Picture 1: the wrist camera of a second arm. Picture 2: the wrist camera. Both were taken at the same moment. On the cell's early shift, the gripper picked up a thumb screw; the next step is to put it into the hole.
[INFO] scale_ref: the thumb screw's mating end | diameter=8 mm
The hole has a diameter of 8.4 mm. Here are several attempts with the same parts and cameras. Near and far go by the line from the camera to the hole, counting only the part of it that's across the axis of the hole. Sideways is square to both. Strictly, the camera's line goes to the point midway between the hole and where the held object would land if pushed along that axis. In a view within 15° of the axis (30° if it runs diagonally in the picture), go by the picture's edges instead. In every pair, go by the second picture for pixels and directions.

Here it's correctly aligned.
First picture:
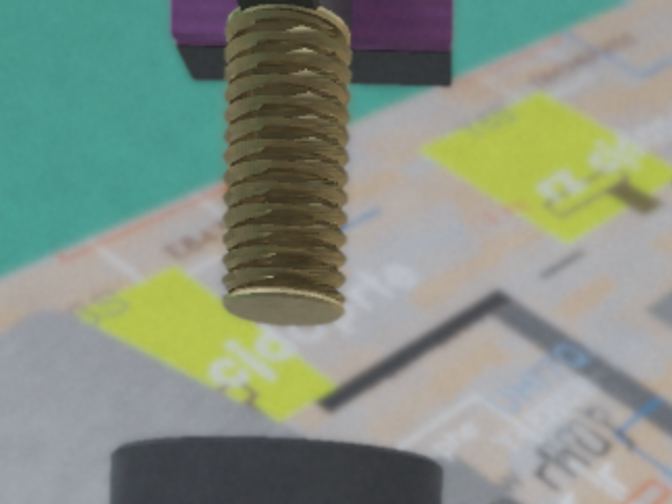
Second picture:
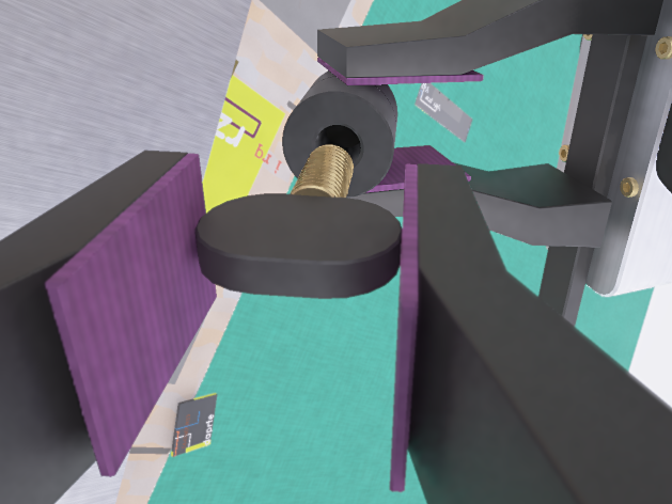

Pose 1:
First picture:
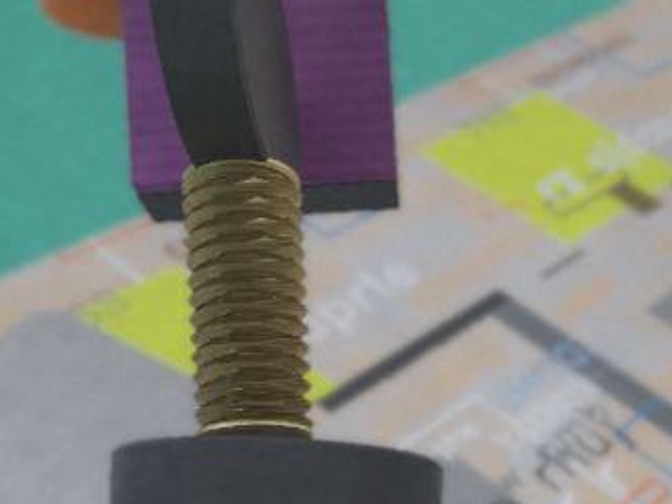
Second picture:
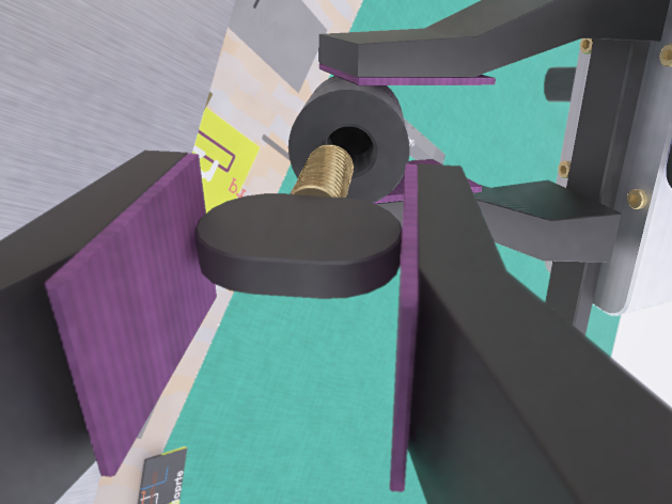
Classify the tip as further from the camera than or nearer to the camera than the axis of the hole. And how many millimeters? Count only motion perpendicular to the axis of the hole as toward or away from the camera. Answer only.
2.8 mm further

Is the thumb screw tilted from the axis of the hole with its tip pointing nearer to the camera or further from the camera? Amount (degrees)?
5 degrees nearer

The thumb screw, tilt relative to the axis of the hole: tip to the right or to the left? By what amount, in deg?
3 degrees right

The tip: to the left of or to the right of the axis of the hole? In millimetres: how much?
2.5 mm left

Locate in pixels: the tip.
(330, 165)

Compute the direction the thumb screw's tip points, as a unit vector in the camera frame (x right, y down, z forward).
[0.03, -0.44, 0.90]

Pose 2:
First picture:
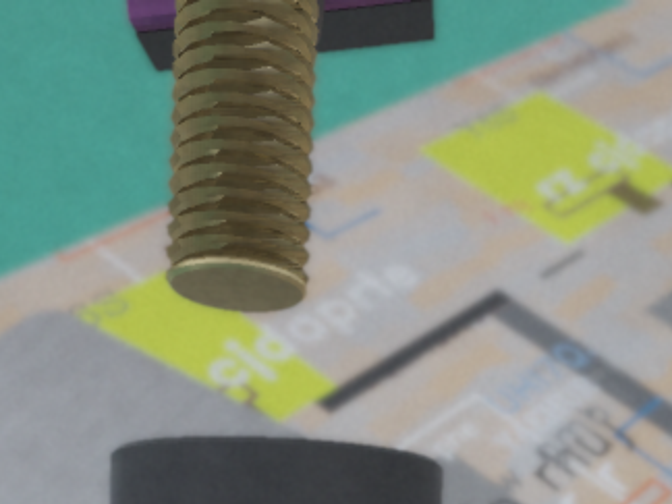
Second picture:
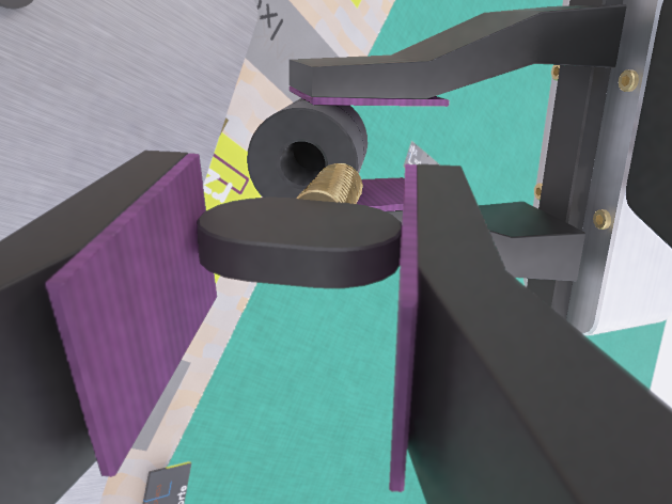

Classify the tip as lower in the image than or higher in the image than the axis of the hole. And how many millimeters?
1.6 mm lower

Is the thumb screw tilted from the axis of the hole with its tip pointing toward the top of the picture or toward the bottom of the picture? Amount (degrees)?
0 degrees

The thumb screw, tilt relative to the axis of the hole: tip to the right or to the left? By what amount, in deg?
4 degrees right

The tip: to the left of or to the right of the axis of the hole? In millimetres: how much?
8.1 mm right

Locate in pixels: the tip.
(340, 184)

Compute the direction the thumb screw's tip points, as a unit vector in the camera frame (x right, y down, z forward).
[0.08, -0.30, 0.95]

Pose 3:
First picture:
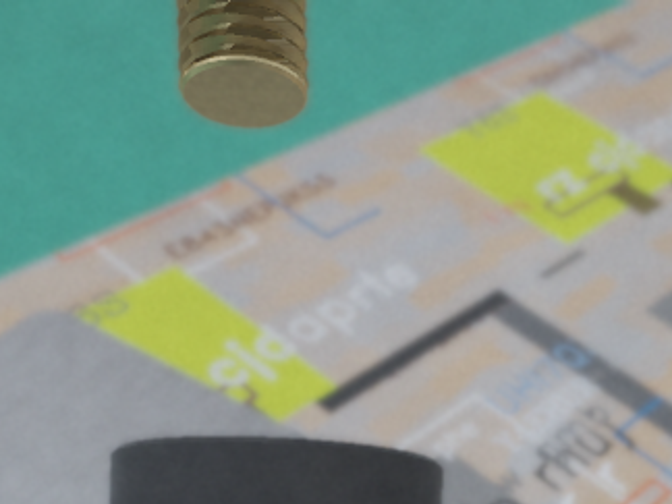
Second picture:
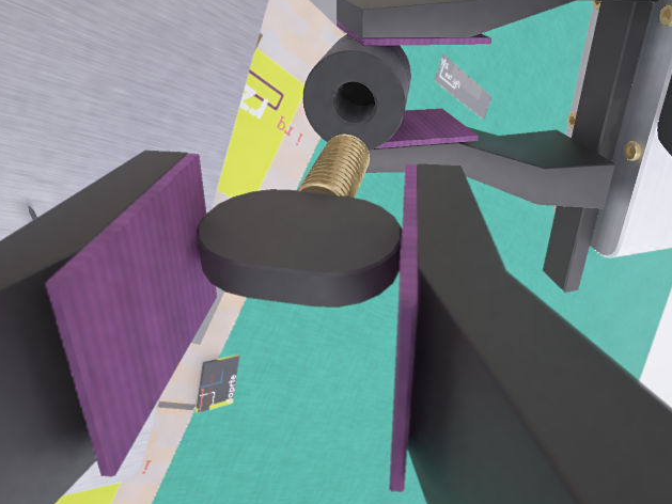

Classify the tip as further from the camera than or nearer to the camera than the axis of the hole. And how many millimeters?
1.3 mm further

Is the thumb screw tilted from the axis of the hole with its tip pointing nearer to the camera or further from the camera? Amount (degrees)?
5 degrees nearer

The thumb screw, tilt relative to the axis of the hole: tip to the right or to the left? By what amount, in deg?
2 degrees right

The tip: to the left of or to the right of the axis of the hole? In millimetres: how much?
2.8 mm right

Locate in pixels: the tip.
(347, 155)

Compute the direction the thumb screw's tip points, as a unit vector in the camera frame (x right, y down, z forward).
[0.14, -0.51, 0.85]
